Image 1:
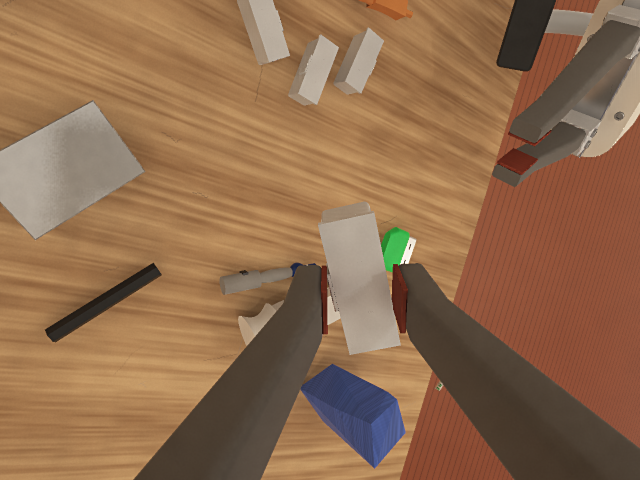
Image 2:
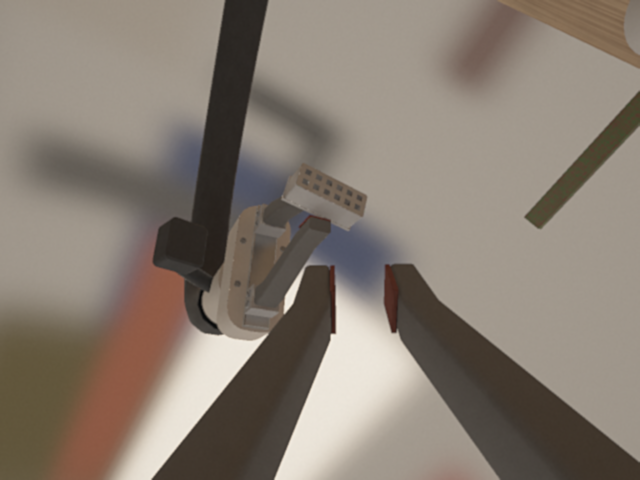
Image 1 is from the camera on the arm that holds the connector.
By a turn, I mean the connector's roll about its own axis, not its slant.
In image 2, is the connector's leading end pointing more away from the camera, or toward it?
Toward
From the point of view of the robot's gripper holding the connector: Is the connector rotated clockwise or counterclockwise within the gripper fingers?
Counterclockwise
